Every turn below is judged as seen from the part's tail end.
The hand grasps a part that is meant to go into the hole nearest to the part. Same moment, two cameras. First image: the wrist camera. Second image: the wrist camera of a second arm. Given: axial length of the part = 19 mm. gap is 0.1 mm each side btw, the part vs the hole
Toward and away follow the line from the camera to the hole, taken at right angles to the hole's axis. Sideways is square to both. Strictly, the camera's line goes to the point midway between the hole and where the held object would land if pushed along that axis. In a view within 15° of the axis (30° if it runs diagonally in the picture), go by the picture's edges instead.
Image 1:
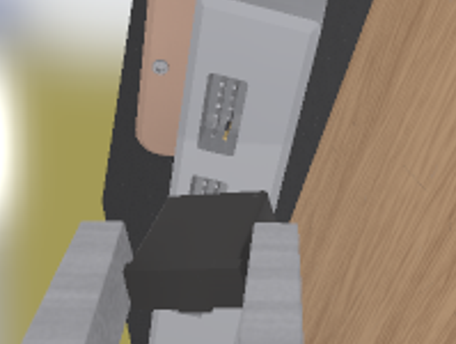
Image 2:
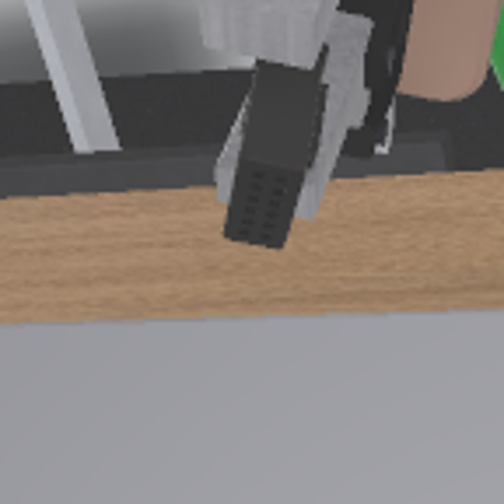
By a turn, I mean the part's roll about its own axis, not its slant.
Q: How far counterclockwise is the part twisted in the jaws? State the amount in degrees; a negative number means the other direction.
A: +11
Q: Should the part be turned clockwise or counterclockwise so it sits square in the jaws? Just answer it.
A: Clockwise
